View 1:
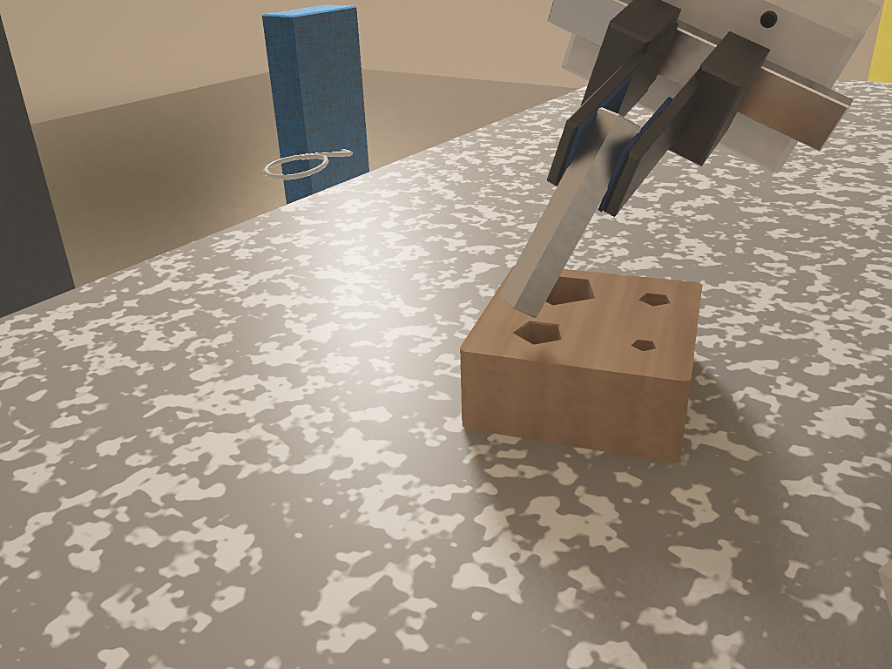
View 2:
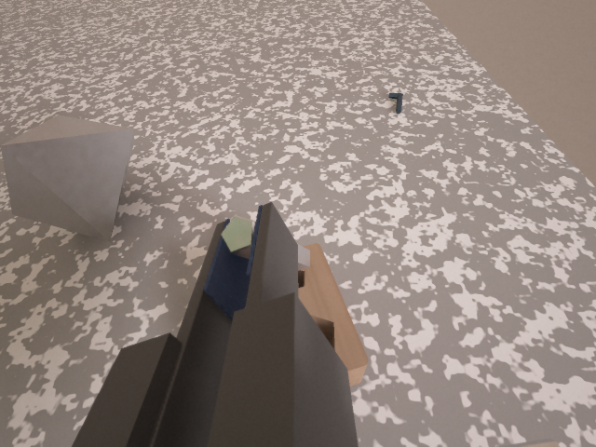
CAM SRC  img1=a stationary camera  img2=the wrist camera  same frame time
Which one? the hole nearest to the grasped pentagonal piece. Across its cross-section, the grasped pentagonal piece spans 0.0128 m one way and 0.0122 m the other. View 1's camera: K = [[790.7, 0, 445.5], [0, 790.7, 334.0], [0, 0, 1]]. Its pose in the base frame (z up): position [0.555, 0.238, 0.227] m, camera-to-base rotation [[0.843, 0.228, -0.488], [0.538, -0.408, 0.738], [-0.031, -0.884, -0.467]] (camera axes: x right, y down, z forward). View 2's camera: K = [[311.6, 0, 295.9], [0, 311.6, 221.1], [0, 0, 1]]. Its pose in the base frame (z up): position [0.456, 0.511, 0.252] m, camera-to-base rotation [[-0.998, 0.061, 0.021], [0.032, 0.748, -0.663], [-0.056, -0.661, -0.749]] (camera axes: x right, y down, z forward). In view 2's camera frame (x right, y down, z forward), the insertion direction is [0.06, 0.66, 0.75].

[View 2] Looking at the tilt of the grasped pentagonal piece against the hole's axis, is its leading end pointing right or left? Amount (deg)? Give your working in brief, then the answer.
Leading end at (299, 258)
50 mm back along its center line: (252, 239)
If it were straight, that would be at (293, 182)
The difference has a component of 45.7 px left
At about 2.79 px/mm, that's 45.7 / 2.79 = 16.4 mm
Its rear end leans asin(16.4 / 50) = 19° that way, so its leading end points right
Answer: right, 19°
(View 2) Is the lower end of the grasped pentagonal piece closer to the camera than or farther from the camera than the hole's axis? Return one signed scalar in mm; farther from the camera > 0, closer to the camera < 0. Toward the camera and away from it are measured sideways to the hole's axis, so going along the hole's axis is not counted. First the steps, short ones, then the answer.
View 2: leading end at (299, 258), hole at (291, 278)
View 1: leading end at (518, 307), hole at (539, 332)
Let g be the gap along the axis, d the offset away from view 2's camera, and s the offset to the right in view 2
s ≈ 4.9 mm
In view 2 it looks 8.7 mm out along the axis: 0.52 g + 0.85 d - 0.03 s = 8.7
In view 1 it looks 7.1 mm out along the axis: 0.89 g - 0.43 d + 0.18 s = 7.1
Solving: g = 9.3 mm, d = 4.7 mm
Answer: +4.7
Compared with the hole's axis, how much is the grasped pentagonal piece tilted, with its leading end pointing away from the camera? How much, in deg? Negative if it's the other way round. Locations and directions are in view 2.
+24
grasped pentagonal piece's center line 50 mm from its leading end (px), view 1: (604, 150)
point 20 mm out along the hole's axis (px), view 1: (541, 270)
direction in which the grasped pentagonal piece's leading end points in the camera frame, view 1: [-0.45, 0.86, 0.25]
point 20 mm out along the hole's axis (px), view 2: (288, 255)
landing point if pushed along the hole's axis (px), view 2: (300, 269)
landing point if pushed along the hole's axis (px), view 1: (518, 335)
